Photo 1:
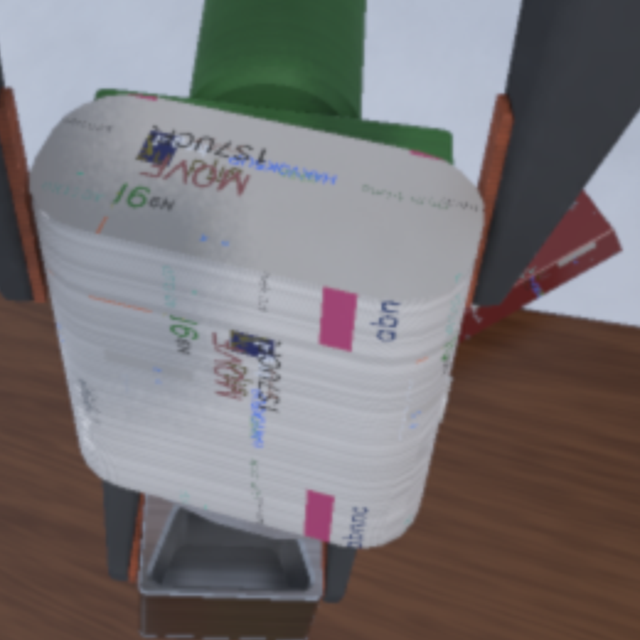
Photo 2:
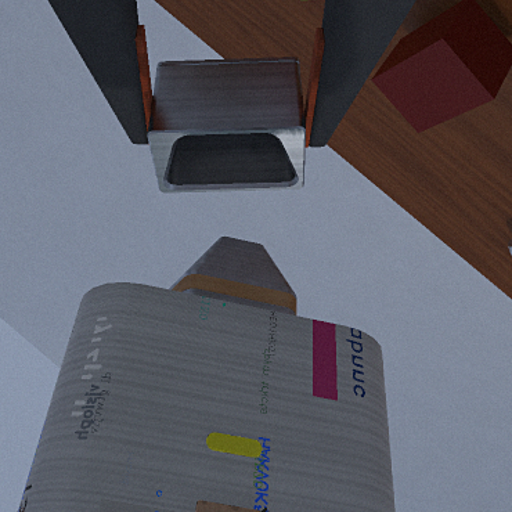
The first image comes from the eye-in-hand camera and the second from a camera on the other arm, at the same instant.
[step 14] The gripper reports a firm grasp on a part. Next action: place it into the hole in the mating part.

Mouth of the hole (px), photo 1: (232, 542)
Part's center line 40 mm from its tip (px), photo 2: (219, 439)
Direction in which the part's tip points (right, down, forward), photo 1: [-0.02, 0.65, 0.76]
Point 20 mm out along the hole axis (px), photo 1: (239, 497)
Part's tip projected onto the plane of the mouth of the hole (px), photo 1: (243, 561)
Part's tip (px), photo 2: (238, 250)
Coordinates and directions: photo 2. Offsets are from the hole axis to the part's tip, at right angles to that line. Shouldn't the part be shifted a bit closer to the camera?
Yes
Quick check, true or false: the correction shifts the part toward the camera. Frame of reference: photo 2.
True
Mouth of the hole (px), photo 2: (228, 162)
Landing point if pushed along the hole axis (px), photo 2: (239, 173)
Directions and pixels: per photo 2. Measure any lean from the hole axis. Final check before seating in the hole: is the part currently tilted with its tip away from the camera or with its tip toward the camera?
It is tilted with its tip 3° away from the camera.
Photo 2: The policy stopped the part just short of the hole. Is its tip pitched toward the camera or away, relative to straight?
Its tip is pitched away from the camera.
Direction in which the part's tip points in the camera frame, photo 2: [0.08, -0.68, 0.73]
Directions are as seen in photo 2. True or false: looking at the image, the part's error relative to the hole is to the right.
True
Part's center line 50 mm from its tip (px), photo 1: (253, 344)
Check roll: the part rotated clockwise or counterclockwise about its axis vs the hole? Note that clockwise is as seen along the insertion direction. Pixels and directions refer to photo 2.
Clockwise
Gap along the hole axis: 22 mm
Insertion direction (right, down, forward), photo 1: [-0.10, 0.60, 0.80]
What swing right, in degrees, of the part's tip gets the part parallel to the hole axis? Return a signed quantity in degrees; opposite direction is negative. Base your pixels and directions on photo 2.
-5
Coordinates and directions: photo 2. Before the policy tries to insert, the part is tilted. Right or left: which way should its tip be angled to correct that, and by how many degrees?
Left, 5 degrees
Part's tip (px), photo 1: (251, 513)
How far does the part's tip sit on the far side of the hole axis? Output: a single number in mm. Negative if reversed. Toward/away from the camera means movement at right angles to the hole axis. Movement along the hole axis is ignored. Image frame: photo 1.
-4
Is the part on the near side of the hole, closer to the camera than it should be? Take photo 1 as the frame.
Yes
